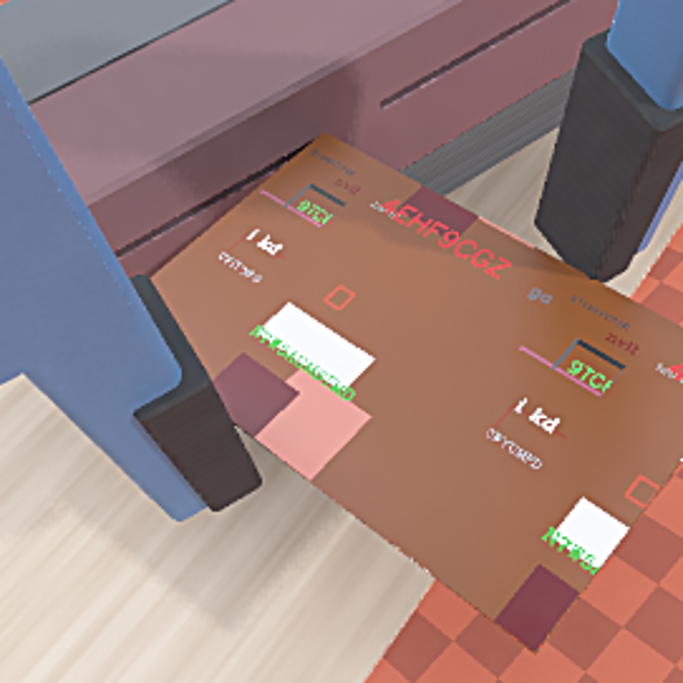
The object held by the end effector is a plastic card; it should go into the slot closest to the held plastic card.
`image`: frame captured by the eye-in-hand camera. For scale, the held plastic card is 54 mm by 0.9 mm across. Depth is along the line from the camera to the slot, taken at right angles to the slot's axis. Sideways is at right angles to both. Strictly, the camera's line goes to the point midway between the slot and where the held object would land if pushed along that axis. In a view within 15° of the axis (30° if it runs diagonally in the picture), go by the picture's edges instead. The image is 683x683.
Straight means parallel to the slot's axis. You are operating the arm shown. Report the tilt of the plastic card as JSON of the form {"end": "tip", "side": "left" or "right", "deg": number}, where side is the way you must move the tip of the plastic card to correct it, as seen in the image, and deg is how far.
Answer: {"end": "tip", "side": "right", "deg": 11}
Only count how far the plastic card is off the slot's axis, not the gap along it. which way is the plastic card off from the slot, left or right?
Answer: right
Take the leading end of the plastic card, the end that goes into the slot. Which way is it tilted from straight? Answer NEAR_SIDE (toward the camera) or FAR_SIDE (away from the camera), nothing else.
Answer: NEAR_SIDE
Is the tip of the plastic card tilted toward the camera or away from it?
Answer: toward
